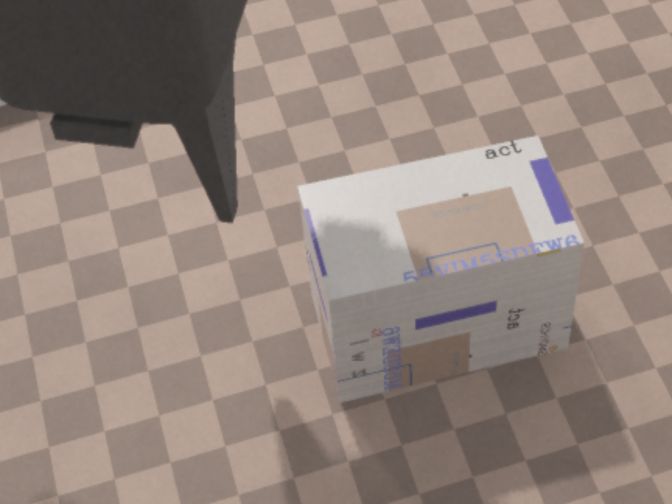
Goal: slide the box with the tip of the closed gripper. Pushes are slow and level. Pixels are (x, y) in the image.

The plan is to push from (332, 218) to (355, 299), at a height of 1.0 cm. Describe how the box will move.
It slides, and turns counterclockwise by about 25° (seen from above).
